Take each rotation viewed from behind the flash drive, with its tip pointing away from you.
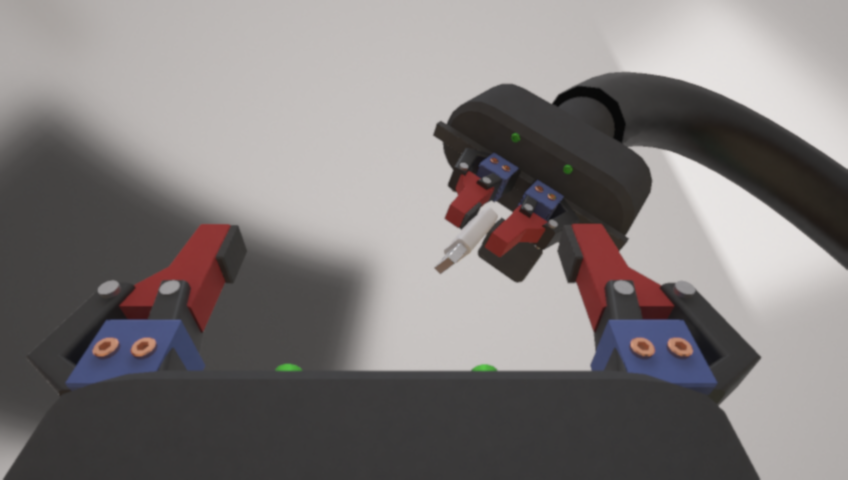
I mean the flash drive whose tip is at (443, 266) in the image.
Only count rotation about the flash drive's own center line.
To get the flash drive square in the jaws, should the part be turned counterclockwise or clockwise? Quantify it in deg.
19.4° clockwise

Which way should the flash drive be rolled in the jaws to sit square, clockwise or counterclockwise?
Clockwise
